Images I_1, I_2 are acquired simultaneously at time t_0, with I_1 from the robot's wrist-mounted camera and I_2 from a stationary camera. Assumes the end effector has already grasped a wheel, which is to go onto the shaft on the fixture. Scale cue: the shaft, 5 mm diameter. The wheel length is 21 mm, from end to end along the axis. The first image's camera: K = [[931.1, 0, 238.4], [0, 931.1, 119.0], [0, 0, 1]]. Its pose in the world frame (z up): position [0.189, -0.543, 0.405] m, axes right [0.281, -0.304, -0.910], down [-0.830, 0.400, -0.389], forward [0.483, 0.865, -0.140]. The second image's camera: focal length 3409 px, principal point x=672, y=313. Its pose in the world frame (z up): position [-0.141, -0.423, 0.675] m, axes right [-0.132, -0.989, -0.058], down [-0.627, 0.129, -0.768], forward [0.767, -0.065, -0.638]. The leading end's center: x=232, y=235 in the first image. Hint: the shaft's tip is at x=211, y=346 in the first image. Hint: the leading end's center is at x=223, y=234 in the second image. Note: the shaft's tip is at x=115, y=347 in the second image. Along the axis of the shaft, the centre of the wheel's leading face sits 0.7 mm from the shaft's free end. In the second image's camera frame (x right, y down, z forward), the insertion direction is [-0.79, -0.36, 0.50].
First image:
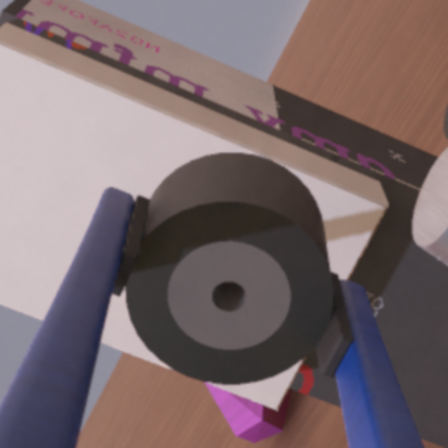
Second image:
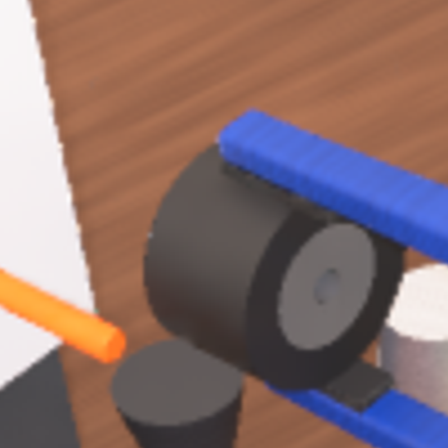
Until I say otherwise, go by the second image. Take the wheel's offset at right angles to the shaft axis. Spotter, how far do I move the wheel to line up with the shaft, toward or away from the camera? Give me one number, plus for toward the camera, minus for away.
+9.5 mm

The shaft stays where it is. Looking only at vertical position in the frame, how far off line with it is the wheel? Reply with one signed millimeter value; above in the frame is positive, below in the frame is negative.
+21.2 mm

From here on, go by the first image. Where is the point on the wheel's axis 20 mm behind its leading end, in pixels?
x=229, y=293

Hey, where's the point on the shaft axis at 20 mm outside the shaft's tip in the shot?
x=208, y=413

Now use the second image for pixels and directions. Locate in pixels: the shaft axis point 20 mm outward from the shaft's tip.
x=216, y=399

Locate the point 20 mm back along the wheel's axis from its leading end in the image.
x=322, y=283

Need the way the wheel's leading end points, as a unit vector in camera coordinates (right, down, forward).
[-0.77, -0.36, 0.54]

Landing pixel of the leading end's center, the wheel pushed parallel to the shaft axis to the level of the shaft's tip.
x=219, y=233

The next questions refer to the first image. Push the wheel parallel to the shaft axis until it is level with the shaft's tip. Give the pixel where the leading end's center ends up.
x=232, y=233

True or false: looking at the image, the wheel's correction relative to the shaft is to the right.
False

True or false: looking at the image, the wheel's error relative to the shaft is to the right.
True
